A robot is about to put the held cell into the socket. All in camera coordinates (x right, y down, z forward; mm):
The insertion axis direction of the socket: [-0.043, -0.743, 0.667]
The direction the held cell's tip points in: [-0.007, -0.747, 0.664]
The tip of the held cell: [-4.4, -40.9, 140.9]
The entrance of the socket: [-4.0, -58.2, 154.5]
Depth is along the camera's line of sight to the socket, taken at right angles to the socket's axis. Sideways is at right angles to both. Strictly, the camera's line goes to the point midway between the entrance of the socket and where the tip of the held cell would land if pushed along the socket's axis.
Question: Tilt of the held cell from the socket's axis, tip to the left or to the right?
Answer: Right

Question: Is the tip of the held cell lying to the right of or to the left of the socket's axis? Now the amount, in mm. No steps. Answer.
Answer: Left, 1.5 mm

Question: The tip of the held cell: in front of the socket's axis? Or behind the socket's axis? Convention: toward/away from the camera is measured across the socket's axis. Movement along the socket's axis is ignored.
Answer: Behind
